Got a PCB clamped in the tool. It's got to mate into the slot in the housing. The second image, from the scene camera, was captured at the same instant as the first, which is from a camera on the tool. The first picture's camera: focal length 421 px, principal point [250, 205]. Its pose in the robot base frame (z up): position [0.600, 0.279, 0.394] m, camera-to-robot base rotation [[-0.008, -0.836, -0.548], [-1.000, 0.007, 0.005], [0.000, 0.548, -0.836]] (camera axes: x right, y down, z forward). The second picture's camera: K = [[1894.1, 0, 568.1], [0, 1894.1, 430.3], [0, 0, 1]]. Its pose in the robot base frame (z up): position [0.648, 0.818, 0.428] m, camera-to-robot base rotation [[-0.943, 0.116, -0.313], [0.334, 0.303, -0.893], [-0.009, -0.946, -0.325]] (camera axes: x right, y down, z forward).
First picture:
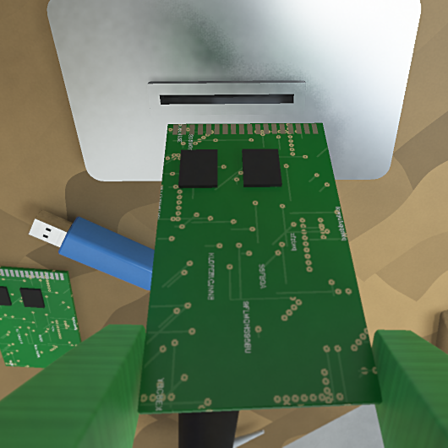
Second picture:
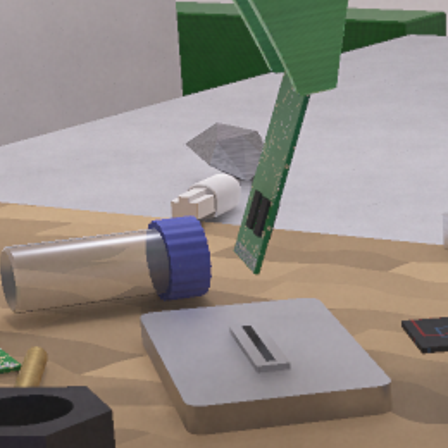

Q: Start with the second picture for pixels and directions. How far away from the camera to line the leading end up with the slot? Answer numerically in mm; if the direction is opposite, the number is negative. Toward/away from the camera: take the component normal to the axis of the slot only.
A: -6
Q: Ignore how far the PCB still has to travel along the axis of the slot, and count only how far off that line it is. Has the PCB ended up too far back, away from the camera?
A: Yes
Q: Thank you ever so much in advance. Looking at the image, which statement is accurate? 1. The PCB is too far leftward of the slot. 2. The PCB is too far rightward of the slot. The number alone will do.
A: 1
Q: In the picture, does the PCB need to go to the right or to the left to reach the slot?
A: It needs to go to the right.
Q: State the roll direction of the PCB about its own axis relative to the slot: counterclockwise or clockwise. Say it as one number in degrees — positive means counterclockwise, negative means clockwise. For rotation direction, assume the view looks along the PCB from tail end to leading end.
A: -2
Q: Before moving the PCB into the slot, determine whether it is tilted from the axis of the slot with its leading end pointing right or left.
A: left
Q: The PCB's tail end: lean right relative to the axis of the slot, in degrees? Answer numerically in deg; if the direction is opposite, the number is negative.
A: 19
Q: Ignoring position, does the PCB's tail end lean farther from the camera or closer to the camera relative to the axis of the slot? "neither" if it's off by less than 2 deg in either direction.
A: farther
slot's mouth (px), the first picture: [226, 99]
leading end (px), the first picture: [245, 125]
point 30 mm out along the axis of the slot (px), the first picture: [220, 142]
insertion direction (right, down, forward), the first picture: [0.00, -0.55, 0.84]
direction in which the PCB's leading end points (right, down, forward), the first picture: [-0.05, -0.80, 0.60]
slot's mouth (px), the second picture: [258, 342]
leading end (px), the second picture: [245, 263]
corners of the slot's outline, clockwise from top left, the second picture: [241, 326], [250, 325], [276, 360], [266, 361]
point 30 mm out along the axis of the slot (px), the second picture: [251, 242]
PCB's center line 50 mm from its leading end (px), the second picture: [293, 96]
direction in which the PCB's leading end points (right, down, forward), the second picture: [-0.30, 0.94, 0.16]
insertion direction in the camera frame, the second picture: [0.01, 0.95, 0.32]
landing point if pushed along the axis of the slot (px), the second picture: [250, 338]
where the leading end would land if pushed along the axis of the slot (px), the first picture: [246, 95]
